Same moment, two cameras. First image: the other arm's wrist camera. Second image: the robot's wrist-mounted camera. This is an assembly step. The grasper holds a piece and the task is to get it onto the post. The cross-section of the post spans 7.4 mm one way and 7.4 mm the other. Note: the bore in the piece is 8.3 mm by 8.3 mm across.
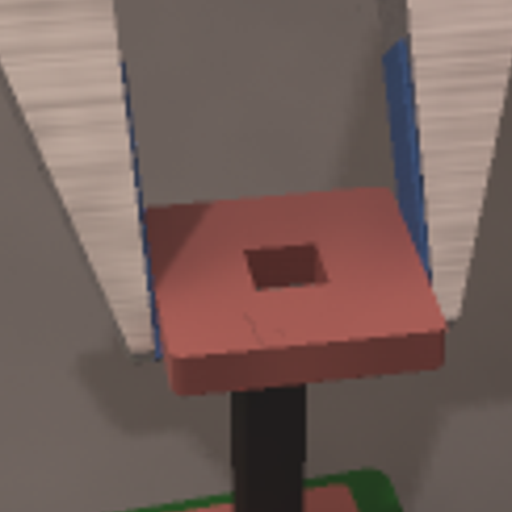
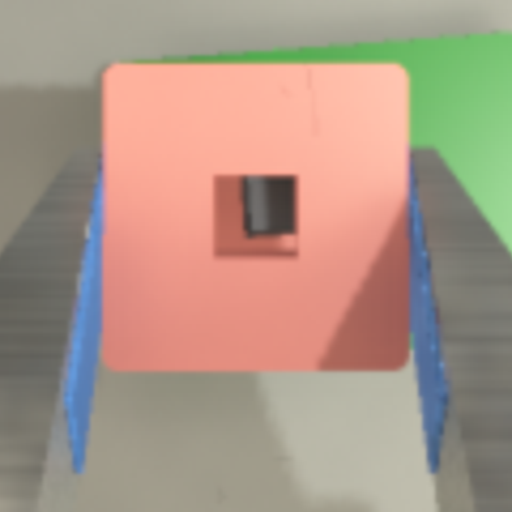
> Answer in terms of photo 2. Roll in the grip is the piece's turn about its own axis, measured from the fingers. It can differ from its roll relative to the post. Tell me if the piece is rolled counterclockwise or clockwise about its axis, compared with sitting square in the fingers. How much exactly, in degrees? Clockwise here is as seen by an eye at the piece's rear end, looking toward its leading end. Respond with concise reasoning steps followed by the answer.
Across its leading end, its midline runs from (110, 209) to (402, 209)
Square in the fingers, that would run from (110, 209) to (402, 209)
So it's rolled about 0°
So: 0°
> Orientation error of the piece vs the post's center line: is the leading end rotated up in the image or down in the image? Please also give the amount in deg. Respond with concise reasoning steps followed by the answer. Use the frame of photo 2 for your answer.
Leading end at (256, 209)
10 mm back along its center line: (255, 223)
If it were straight, that would be at (256, 209)
The difference has a component of 13.4 px down in the image
At about 10.6 px/mm, that's 13.4 / 10.6 = 1.3 mm
Its rear end leans asin(1.3 / 10) = 7° that way, so its leading end points up in the image
So: Up, 7°
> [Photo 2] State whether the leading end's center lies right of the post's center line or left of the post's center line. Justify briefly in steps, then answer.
Leading end at (256, 209), post at (277, 200)
Gap along the axis ≈ 2.3 mm
Pushed straight on, it lands at (256, 209)
Its miss has a component of 21.2 px left
Scale that way ≈ 9.45 px/mm
Offset = 21.2 / 9.45 = 2.2 mm
So: Left
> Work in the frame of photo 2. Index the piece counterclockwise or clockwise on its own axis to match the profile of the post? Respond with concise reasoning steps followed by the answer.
Across its leading end, its midline runs from (110, 209) to (402, 209)
Matched to the post, that would run from (110, 221) to (401, 198)
So it's rolled about 4° clockwise
So: Counterclockwise
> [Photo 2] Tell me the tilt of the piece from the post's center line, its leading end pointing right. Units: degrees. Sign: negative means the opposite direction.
0
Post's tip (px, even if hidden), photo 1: (268, 330)
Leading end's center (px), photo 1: (286, 307)
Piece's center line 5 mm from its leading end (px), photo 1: (286, 269)
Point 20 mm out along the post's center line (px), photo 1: (269, 189)
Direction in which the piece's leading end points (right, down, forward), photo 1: [-0.03, 0.70, 0.71]
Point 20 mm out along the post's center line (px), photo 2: (281, 199)
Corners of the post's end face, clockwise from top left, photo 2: (247, 175), (302, 170), (306, 226), (252, 230)
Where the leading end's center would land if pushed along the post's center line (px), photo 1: (286, 322)
